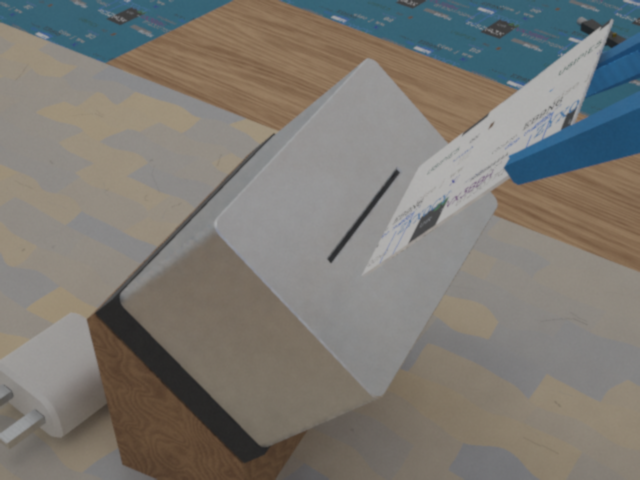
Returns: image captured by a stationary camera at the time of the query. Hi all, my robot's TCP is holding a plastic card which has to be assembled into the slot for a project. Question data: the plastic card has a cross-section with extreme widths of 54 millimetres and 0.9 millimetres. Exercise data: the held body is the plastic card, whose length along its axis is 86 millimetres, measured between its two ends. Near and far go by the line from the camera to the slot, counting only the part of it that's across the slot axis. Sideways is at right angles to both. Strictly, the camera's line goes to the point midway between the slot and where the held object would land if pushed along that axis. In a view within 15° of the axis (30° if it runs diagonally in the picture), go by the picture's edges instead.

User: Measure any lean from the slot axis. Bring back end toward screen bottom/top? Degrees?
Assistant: Toward screen bottom, 3°

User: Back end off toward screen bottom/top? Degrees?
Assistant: Toward screen top, 3°

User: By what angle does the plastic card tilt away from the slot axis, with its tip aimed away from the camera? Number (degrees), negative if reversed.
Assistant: +2

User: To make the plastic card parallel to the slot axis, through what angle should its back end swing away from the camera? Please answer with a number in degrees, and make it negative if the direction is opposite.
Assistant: +2

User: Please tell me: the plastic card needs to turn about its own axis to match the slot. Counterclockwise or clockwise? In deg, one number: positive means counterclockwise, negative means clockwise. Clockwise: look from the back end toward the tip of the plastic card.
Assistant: -6

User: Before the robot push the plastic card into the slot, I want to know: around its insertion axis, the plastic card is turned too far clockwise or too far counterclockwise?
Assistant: Too far counterclockwise

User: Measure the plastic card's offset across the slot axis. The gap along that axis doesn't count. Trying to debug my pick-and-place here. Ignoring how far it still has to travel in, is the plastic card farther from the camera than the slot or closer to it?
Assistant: Closer

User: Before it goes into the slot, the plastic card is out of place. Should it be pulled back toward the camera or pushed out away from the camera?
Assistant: Pushed out

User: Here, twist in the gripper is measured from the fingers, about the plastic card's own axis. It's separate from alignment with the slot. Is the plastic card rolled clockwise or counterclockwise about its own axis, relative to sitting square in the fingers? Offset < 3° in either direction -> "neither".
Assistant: counterclockwise
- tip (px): [392, 219]
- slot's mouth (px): [366, 212]
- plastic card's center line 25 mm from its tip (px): [442, 183]
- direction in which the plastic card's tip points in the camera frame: [-0.54, 0.42, 0.73]

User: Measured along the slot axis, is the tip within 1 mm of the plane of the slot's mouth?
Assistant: no
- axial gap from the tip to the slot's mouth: 16 mm
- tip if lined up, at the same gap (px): [397, 192]
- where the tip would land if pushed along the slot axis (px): [361, 239]
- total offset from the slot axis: 11 mm
